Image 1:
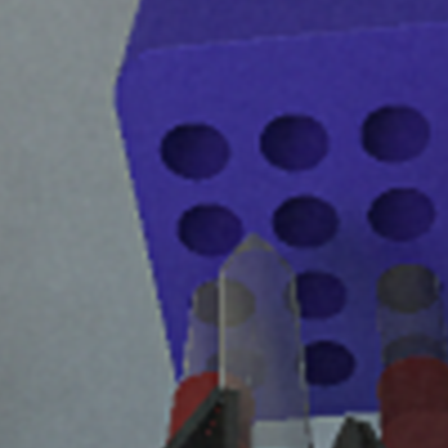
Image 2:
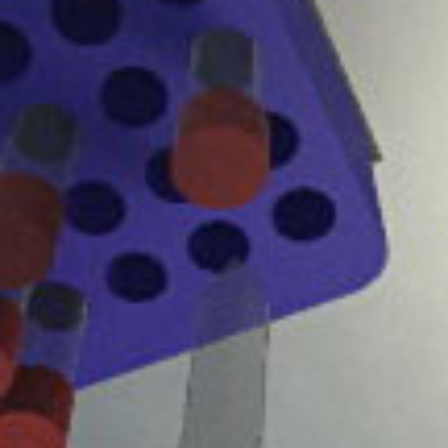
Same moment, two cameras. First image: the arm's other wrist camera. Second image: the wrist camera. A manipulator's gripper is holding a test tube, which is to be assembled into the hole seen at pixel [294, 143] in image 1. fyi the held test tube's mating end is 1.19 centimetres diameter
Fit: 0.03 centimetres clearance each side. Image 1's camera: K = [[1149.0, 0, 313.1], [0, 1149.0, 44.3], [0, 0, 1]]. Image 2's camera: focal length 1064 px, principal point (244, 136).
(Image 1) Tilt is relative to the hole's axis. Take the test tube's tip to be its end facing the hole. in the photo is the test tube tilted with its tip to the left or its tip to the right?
left

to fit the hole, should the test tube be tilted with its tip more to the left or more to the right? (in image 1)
right

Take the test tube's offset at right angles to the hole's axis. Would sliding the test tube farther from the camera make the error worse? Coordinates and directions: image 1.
Yes

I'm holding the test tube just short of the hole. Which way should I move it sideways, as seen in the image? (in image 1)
Right.

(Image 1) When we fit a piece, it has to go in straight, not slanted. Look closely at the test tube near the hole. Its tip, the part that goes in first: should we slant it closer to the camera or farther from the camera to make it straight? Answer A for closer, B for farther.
A

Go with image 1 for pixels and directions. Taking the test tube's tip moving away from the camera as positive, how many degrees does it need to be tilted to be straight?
-4°
